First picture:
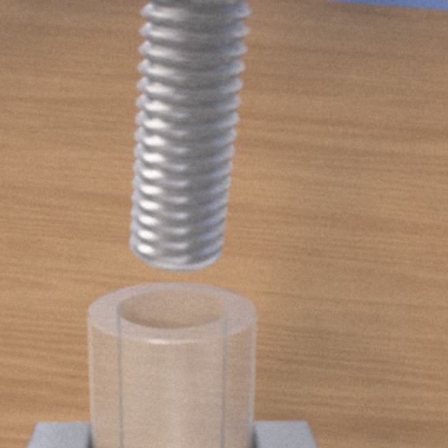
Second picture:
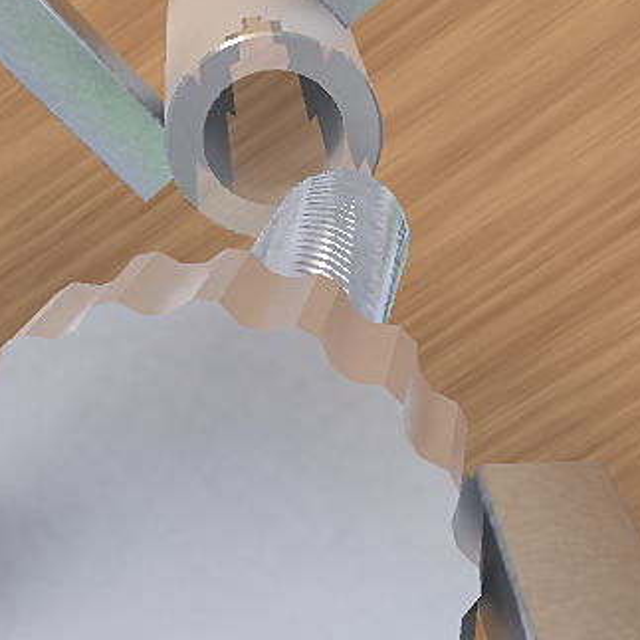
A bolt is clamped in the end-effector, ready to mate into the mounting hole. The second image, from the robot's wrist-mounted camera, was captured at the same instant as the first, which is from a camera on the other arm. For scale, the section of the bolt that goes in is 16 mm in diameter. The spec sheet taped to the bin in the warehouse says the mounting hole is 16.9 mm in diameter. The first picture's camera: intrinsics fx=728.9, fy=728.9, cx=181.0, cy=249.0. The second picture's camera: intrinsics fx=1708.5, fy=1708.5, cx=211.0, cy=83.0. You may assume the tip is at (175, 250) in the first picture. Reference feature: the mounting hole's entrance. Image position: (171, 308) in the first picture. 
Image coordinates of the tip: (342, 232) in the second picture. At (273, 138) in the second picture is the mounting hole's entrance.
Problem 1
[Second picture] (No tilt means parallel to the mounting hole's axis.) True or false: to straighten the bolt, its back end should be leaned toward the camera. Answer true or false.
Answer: false
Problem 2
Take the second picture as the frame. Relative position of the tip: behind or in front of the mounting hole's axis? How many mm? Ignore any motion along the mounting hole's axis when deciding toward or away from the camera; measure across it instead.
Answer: behind, 11.2 mm
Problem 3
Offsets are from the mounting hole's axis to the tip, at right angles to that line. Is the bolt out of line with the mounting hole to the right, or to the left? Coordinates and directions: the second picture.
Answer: right
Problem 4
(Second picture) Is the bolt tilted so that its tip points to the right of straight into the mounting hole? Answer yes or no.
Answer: yes
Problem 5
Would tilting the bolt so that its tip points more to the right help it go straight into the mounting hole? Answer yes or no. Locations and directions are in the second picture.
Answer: no
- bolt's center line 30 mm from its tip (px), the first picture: (190, 74)
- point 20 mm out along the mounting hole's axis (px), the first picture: (171, 180)
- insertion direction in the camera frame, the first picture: [0.00, 0.96, 0.27]
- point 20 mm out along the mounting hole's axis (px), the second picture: (283, 196)
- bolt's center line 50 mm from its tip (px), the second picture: (278, 371)
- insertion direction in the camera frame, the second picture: [-0.02, -0.28, 0.96]
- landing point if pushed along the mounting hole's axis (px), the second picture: (338, 214)
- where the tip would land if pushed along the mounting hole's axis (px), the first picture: (175, 282)
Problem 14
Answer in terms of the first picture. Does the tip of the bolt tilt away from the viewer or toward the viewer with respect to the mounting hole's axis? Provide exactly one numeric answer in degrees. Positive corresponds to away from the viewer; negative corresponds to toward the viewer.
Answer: 13
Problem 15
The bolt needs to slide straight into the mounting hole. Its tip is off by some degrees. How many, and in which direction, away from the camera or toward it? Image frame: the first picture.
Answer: 13 degrees, away from the camera.
